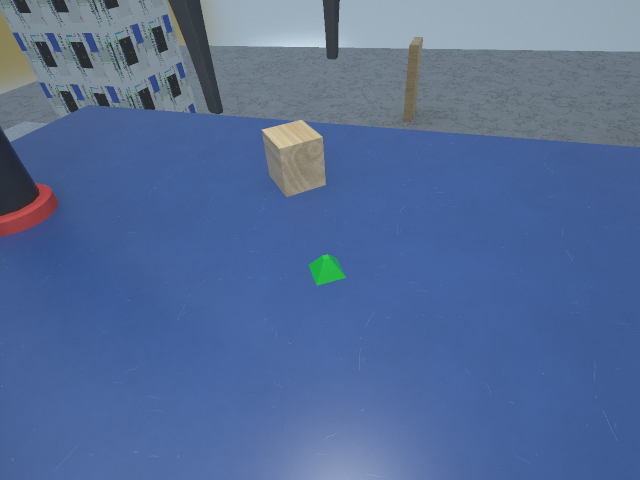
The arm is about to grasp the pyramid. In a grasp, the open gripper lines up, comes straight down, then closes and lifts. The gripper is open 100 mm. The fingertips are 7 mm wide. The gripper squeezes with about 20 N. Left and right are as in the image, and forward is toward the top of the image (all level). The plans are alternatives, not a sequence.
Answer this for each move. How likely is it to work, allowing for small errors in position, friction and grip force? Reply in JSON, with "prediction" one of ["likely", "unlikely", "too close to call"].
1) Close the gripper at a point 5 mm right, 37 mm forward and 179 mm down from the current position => {"prediction": "unlikely"}
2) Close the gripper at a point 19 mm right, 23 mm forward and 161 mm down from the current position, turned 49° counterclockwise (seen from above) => {"prediction": "unlikely"}
